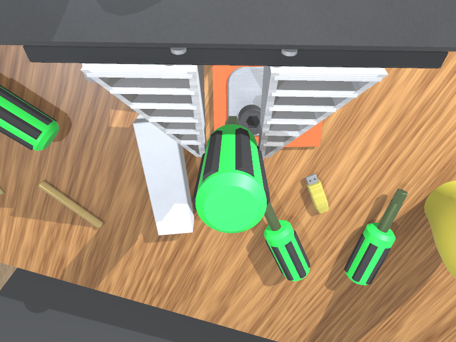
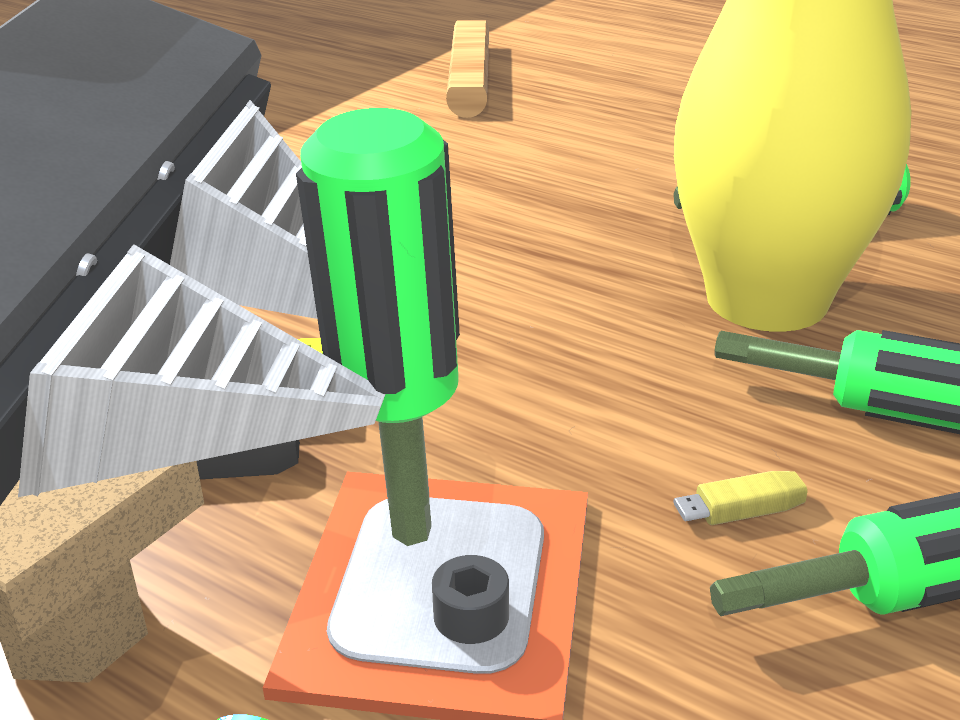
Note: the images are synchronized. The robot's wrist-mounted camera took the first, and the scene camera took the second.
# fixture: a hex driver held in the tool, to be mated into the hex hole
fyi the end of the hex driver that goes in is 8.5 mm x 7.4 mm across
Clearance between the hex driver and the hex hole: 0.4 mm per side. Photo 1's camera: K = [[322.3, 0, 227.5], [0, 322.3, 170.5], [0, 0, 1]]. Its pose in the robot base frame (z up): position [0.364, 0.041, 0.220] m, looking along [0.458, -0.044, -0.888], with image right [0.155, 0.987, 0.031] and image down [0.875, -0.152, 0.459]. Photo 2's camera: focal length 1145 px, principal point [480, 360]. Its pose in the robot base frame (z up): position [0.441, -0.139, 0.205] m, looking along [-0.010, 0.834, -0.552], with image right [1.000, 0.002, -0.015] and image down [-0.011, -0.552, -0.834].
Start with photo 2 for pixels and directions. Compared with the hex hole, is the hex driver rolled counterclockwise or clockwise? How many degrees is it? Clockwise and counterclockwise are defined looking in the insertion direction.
1° clockwise
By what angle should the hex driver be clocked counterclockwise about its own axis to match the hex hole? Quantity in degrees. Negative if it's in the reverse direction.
+1
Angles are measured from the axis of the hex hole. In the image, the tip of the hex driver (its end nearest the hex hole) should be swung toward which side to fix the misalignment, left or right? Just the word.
left
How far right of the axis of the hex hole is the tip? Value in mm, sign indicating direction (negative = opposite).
-12.2
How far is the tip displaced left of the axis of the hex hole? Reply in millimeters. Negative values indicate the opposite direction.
+12.2
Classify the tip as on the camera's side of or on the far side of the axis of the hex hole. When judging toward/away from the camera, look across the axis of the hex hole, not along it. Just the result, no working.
Camera's side
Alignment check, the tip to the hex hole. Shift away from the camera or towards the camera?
Away
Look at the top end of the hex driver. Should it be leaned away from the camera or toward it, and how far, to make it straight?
Away from the camera, 3 degrees
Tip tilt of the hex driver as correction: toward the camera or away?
As correction, the tip should be tilted 3° toward the camera.
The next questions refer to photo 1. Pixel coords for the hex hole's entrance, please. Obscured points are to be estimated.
[252, 122]
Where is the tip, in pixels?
[232, 122]
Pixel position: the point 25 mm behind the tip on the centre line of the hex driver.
[232, 137]
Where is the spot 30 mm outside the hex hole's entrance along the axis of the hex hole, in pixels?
[257, 139]
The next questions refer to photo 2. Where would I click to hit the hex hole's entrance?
[470, 580]
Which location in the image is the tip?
[412, 533]
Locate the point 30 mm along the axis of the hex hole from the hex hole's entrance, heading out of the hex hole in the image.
[467, 478]
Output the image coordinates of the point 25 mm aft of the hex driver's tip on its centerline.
[402, 441]
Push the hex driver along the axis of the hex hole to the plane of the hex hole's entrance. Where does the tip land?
[417, 622]
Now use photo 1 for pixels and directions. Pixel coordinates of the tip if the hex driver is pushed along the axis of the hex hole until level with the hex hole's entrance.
[230, 108]
